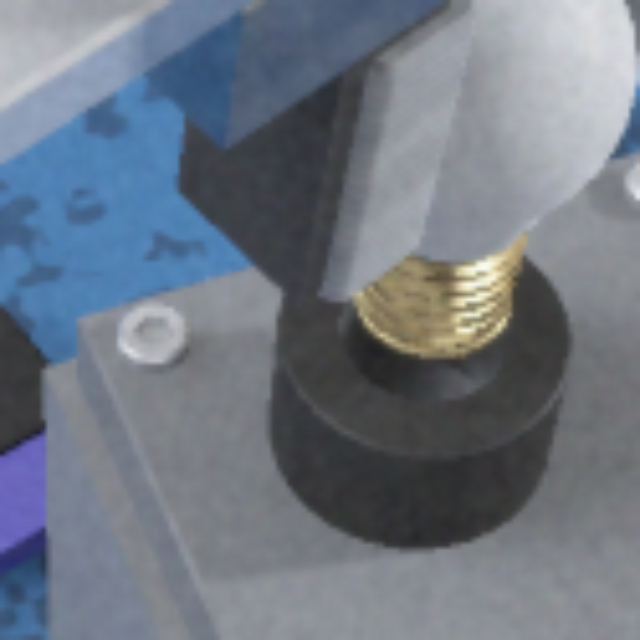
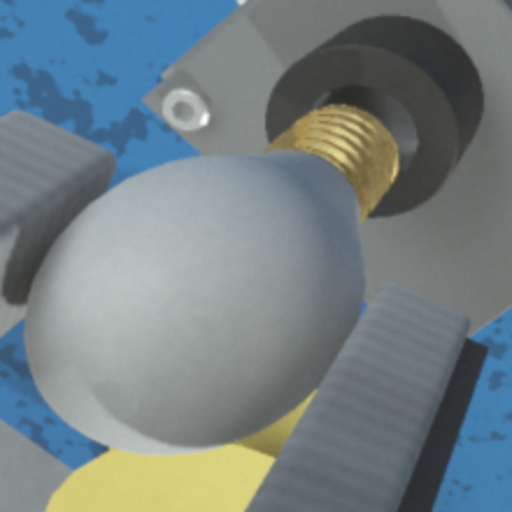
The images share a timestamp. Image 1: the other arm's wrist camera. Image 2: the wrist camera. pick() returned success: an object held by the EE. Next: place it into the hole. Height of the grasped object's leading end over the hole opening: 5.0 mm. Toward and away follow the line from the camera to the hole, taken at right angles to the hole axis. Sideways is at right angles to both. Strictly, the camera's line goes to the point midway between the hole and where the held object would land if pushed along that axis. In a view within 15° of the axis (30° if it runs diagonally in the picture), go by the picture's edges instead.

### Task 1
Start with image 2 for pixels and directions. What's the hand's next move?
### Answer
It's lined up and straight, so slide it straight in.
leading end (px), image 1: (431, 296)
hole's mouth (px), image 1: (425, 330)
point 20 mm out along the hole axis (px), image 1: (449, 185)
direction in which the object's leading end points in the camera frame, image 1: [-0.09, 0.62, 0.78]
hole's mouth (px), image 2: (362, 135)
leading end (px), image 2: (346, 152)
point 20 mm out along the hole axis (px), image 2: (290, 211)
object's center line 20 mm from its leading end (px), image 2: (267, 237)
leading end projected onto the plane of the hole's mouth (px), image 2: (362, 135)
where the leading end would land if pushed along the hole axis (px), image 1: (425, 330)
